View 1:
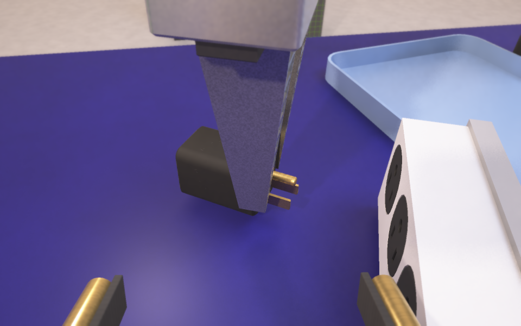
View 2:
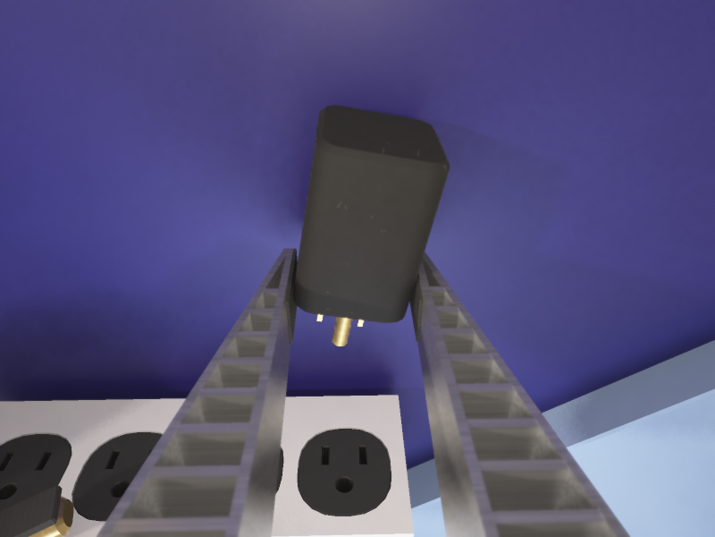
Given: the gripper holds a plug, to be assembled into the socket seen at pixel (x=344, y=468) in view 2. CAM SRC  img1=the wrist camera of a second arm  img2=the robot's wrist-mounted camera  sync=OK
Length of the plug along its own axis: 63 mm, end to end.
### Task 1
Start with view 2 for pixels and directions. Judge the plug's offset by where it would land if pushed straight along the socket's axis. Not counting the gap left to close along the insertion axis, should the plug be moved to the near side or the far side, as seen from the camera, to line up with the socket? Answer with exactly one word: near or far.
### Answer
near
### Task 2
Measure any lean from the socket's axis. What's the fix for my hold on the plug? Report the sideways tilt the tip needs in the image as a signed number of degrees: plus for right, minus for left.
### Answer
11°
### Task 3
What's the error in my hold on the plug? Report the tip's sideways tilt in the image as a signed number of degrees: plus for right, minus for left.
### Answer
-11°
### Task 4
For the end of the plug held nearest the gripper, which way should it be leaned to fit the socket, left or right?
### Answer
left
